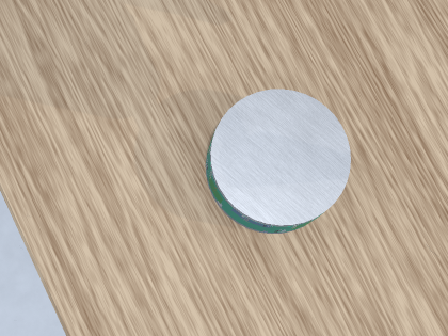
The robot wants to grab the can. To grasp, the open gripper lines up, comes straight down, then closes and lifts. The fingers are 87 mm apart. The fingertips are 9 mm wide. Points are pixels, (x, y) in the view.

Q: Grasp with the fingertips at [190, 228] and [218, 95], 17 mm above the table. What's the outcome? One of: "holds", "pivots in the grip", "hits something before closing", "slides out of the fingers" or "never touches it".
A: slides out of the fingers
